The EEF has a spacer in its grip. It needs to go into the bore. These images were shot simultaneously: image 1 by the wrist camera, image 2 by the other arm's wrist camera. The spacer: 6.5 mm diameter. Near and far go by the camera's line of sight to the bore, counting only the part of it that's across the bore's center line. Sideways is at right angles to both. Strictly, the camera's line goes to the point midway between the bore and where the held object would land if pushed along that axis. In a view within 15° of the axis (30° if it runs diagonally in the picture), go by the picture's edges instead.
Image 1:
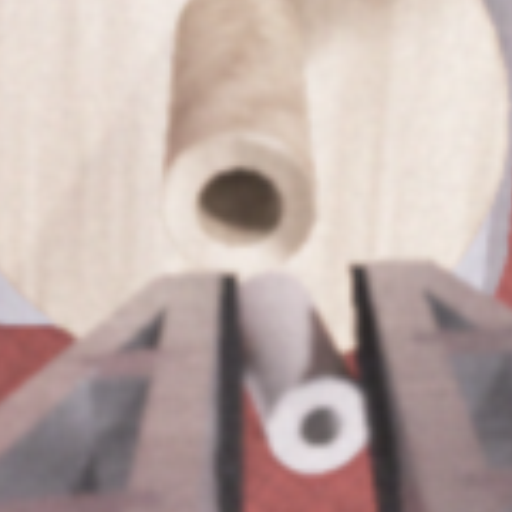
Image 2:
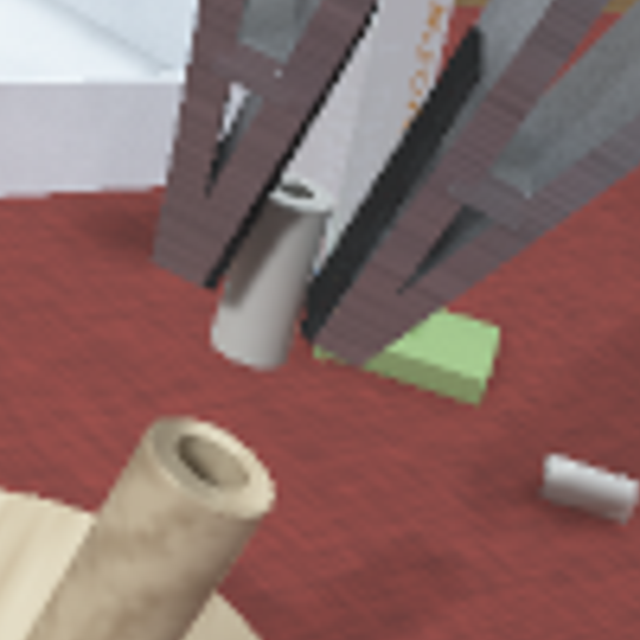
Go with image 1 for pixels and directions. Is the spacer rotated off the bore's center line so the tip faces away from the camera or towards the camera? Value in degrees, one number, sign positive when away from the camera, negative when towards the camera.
1
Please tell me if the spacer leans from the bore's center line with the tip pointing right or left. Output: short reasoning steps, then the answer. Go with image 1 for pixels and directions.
Tip at (267,312)
10 mm back along its center line: (304,390)
If it were straight, that would be at (271,396)
The difference has a component of 33.1 px right
At about 15.43 px/mm, that's 33.1 / 15.43 = 2.1 mm
Its tail end leans asin(2.1 / 10) = 12° that way, so its tip points left
=> left
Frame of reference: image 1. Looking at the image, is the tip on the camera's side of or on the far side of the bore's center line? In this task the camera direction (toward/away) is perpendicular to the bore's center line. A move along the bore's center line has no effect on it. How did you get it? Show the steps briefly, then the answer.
Image 1: tip at (267,312), bore at (239,207)
Image 2: tip at (249,345), bore at (212,462)
Let g be the gap along the axis, d the offset away from image 1's camera, and s the offset to the right in image 1
s ≈ 1.9 mm
In image 1 it looks 7.2 mm out along the axis: 0.47 g + 0.88 d - 0.01 s = 7.2
In image 2 it looks 9.7 mm out along the axis: 0.87 g + 0.48 d - 0.08 s = 9.7
Solving: g = 9.6 mm, d = 3.1 mm
=> far side
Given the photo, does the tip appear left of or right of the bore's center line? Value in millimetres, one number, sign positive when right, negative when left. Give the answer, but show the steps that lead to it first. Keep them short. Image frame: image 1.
Tip at (267,312), bore at (239,207)
Gap along the axis ≈ 9.5 mm
Pushed straight in, it lands at (265,243)
Its miss has a component of 25.1 px right
Scale that way ≈ 13.23 px/mm
Offset = 25.1 / 13.23 = 1.9 mm
=> 1.9
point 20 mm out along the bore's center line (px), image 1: (240,359)
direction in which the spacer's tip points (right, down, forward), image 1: [-0.22, -0.22, 0.95]
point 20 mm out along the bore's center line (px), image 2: (328,268)
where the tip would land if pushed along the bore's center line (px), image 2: (196,434)
